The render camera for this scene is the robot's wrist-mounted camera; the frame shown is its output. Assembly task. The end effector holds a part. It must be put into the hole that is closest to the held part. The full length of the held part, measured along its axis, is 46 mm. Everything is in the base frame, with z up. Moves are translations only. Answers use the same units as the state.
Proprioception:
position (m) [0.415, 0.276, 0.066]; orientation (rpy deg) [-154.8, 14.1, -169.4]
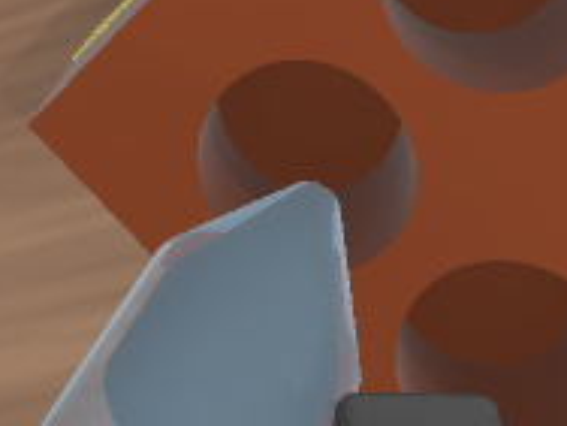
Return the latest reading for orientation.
[-154.8, 14.1, -169.4]
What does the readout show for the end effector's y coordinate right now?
0.276 m
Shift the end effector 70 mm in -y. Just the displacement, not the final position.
[0.000, -0.070, 0.000]
